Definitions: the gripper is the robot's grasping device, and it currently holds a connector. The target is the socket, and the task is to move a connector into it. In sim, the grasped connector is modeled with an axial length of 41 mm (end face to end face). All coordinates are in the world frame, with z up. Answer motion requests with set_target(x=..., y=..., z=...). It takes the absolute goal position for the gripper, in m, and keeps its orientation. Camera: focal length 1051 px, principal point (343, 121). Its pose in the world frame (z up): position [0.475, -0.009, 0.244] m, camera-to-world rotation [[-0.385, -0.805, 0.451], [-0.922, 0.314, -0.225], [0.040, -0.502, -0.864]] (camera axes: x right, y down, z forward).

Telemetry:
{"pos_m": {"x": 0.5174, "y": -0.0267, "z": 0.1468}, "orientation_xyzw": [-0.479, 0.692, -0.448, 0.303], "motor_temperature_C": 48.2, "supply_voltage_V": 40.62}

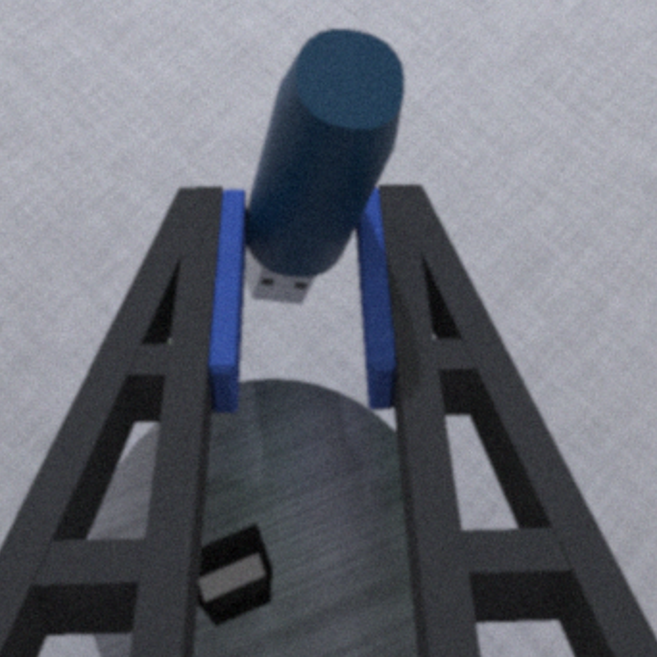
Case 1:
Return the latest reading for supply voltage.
40.62 V
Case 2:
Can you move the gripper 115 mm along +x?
set_target(x=0.6324, y=-0.0267, z=0.1468)
